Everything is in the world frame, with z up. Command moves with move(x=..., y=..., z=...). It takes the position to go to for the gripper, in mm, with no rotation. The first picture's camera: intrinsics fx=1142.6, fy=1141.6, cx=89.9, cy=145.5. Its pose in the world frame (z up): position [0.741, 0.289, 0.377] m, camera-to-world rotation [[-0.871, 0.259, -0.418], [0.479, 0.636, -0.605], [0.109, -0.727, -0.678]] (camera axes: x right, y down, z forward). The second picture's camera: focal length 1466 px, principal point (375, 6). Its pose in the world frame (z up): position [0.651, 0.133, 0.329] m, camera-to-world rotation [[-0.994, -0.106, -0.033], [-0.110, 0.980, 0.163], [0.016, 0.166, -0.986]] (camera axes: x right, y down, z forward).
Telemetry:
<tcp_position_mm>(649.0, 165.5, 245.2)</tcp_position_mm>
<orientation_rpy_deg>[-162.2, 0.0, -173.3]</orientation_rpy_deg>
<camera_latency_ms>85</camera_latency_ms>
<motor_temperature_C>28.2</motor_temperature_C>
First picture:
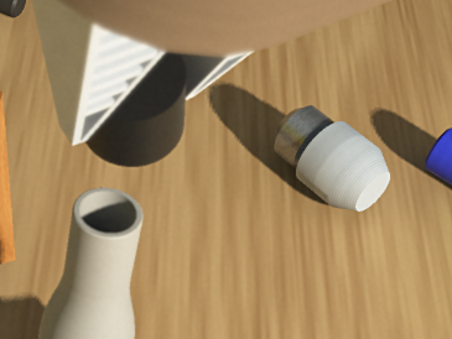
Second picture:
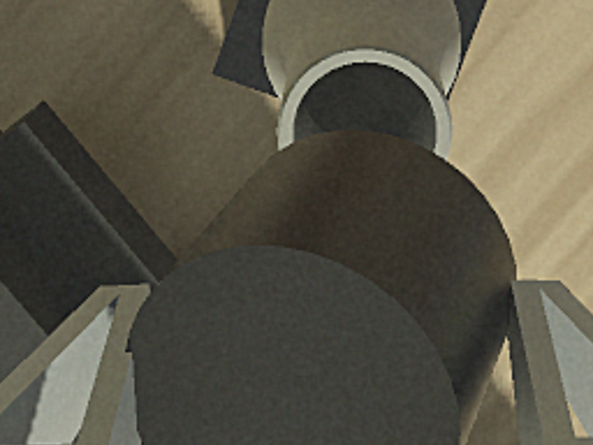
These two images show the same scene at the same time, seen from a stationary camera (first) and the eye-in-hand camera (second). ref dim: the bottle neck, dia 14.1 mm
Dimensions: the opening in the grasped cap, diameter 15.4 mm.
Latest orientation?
[-162.2, 0.0, -173.3]
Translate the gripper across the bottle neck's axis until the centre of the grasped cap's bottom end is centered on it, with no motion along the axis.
move(x=649.4, y=163.4, z=245.2)
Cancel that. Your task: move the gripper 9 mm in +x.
move(x=658.0, y=165.5, z=245.2)
